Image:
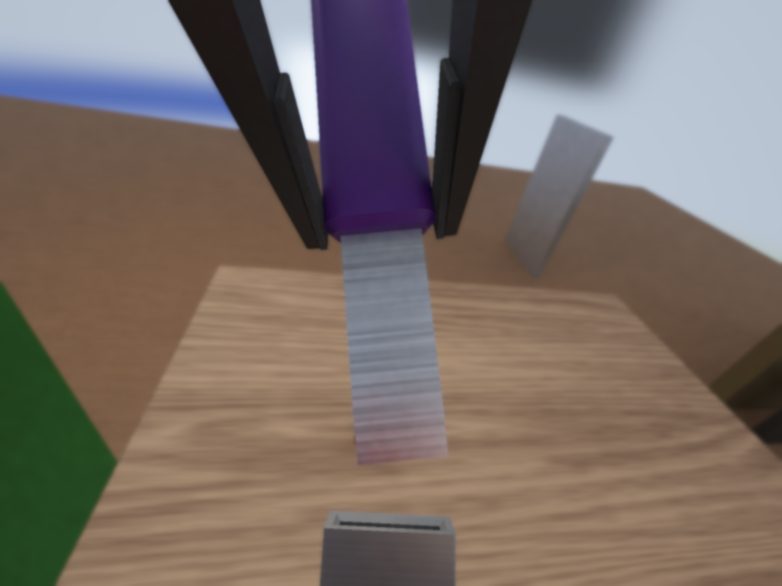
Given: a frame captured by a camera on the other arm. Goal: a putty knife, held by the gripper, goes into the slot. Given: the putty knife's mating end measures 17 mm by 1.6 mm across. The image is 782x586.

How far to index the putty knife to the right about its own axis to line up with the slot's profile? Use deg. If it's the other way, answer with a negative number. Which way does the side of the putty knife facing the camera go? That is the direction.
0

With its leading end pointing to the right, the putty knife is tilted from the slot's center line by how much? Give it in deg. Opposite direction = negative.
8

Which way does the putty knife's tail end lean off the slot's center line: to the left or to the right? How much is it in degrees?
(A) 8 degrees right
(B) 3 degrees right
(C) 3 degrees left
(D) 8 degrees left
D

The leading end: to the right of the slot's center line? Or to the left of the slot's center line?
Right

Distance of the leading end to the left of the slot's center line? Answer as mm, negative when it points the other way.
-2

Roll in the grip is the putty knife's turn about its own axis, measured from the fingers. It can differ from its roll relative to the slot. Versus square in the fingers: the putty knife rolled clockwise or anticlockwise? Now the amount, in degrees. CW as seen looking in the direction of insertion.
0 degrees

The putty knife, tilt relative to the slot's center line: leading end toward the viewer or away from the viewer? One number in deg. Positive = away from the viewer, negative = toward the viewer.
1

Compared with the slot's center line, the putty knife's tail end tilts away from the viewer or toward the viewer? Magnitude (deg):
1 degree toward

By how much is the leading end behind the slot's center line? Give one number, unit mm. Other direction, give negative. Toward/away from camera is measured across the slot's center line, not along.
-1

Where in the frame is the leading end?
(403, 460)

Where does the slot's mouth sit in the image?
(389, 521)

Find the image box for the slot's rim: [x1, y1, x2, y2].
[338, 515, 441, 528]

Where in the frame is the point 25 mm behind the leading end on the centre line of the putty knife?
(390, 326)

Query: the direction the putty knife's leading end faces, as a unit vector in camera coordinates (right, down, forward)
[0.10, 0.97, -0.20]

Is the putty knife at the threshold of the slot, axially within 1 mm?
No

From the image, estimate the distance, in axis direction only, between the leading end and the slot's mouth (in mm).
11

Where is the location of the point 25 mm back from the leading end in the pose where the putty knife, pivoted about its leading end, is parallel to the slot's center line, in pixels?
(407, 325)

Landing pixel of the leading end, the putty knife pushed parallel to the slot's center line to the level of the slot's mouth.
(401, 524)

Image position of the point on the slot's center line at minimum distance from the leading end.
(392, 458)
